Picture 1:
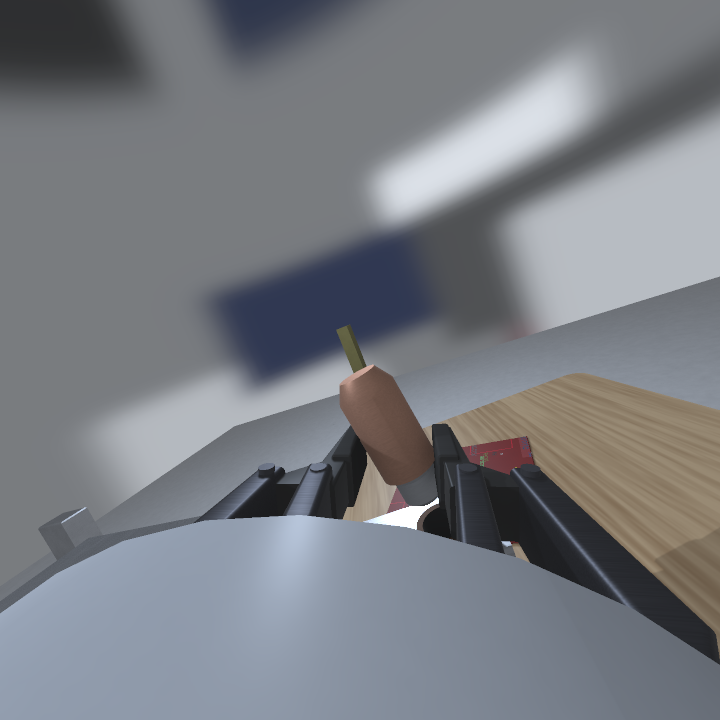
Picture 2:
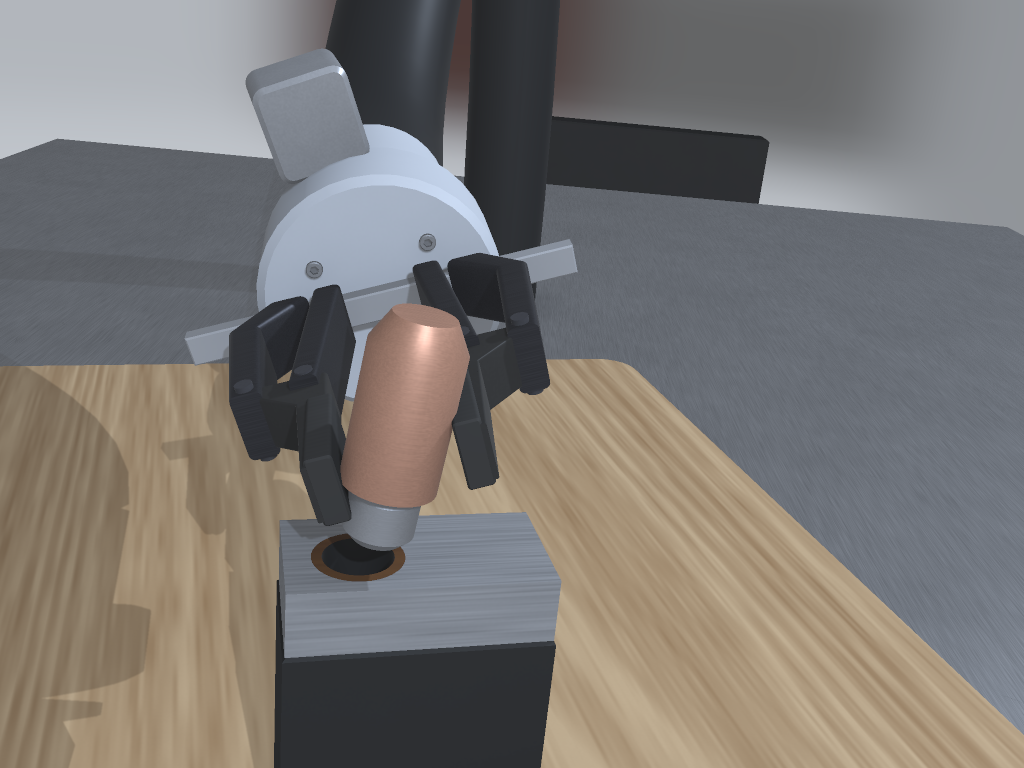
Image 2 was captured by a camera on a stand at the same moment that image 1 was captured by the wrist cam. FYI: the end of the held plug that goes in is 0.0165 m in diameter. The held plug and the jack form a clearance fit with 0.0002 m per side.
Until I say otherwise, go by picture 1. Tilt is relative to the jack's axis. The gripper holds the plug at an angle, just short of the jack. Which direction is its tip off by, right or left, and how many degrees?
Right, 8 degrees
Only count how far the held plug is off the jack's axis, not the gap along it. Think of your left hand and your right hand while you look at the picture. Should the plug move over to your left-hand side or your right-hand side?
It should move over to the right-hand side.
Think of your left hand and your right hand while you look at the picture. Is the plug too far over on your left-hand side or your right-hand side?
It's too far over on the left-hand side.
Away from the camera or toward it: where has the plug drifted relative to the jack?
Away from it
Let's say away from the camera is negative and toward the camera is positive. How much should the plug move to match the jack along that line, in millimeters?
+6 mm
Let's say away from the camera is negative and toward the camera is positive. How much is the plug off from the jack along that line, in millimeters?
-6 mm
